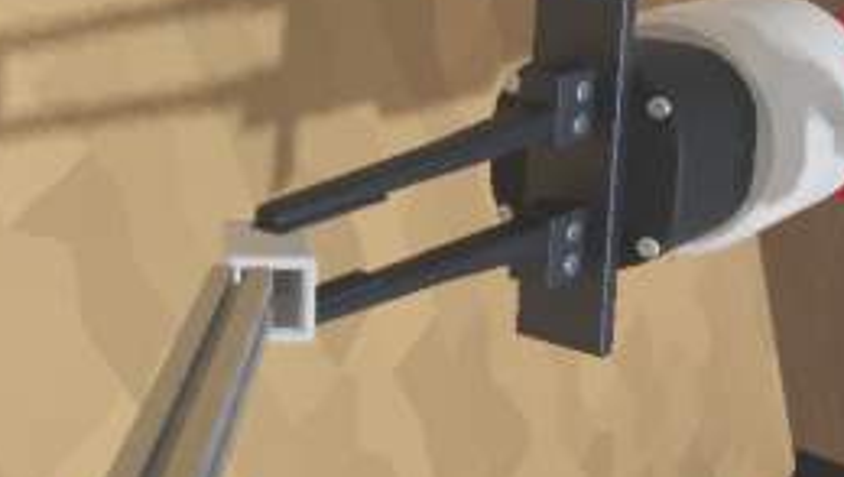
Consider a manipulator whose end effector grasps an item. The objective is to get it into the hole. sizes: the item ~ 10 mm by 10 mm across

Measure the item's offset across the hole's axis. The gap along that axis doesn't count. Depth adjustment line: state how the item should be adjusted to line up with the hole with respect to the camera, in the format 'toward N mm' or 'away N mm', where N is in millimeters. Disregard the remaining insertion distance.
away 9 mm

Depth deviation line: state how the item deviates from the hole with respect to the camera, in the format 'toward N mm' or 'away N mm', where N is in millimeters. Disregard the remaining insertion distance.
toward 9 mm

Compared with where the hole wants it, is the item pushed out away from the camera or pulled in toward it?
Pulled in

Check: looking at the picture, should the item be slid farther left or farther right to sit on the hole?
Farther right

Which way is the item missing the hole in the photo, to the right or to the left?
It's missing it to the left.

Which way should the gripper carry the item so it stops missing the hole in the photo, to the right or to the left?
It should carry it to the right.

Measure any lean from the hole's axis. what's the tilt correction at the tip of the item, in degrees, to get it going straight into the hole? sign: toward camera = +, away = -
+3.7°

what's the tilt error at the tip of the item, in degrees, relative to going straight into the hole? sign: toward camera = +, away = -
-3.7°

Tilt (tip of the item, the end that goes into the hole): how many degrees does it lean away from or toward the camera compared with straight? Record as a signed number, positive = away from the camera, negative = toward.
3.7°

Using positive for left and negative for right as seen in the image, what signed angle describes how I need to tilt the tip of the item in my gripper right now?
10.3°

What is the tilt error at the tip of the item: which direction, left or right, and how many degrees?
Right, 10.3°
